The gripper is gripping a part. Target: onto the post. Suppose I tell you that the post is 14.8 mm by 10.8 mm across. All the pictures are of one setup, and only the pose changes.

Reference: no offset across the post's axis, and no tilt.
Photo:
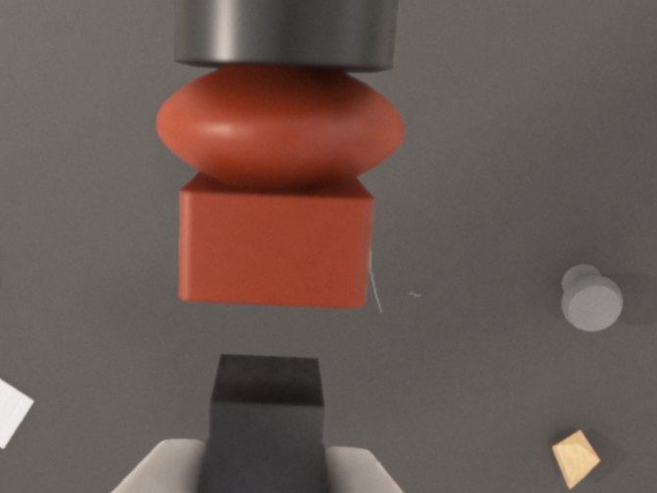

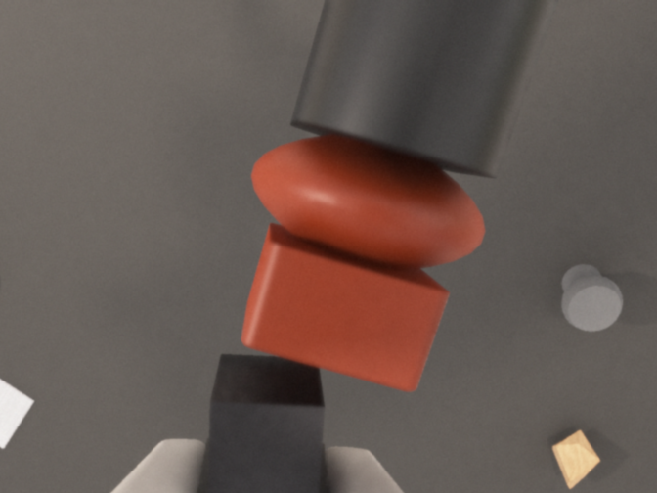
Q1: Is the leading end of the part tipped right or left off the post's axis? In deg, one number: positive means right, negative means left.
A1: -13.3
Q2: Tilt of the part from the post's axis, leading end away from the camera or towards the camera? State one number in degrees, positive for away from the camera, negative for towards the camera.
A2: -4.3
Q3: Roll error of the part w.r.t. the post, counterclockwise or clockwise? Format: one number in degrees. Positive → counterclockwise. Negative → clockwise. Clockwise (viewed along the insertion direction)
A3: 0.0
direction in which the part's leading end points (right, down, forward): [-0.27, 0.93, 0.24]
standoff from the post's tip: 4 mm

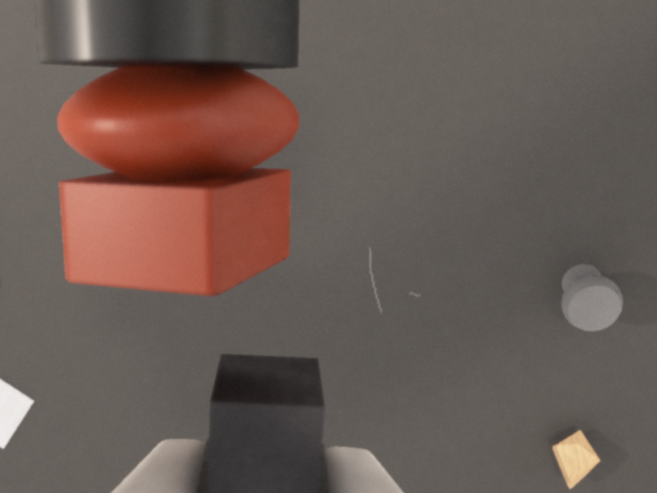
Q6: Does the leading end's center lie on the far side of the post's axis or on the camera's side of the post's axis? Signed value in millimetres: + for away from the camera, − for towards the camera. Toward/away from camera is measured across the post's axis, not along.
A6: 4
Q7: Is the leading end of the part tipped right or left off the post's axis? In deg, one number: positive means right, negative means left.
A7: 2.1
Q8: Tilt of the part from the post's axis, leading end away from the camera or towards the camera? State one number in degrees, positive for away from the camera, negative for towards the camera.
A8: -0.3
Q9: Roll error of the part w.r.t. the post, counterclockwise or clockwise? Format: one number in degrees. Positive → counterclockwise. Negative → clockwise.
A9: -19.8
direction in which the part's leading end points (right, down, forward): [0.00, 0.95, 0.30]
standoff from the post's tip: 10 mm
